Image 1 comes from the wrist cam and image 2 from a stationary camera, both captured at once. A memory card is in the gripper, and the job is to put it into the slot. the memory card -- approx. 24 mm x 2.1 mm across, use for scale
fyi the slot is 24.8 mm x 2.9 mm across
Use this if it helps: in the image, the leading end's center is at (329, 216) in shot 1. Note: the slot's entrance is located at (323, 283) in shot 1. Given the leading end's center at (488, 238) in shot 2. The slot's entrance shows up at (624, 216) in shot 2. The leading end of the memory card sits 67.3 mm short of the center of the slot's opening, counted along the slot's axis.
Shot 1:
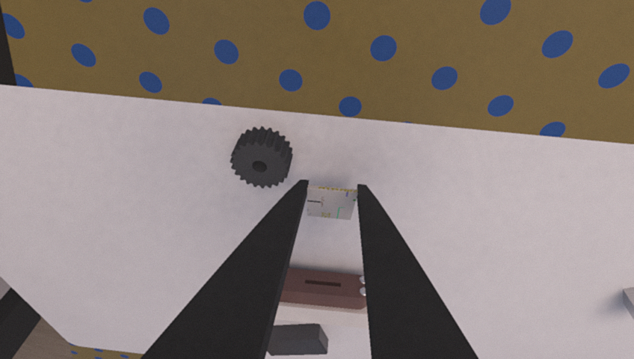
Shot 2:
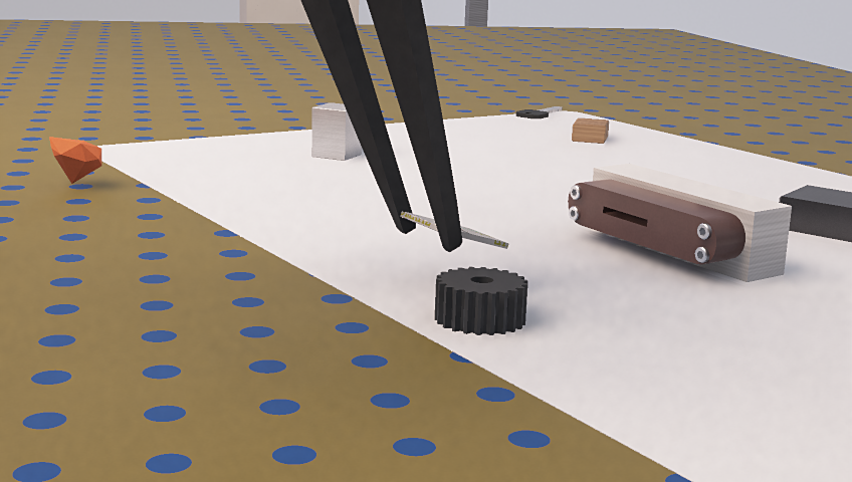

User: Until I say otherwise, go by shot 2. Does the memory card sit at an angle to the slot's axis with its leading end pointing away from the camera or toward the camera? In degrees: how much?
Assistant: 4.6° away
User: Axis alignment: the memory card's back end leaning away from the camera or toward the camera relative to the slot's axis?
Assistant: toward
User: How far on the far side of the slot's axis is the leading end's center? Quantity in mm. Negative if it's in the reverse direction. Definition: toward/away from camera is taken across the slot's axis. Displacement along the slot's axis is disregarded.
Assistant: +0.8
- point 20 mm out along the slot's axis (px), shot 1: (324, 266)
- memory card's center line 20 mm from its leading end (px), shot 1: (331, 200)
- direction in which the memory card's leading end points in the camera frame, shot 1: [-0.02, 0.50, 0.86]
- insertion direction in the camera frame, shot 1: [-0.03, 0.75, 0.66]
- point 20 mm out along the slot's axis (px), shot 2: (586, 222)
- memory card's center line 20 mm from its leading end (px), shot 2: (445, 227)
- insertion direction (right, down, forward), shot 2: [0.82, -0.12, 0.56]
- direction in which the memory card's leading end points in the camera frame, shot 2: [0.78, 0.19, 0.60]
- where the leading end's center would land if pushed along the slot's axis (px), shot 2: (623, 217)
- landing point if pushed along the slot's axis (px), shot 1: (323, 282)
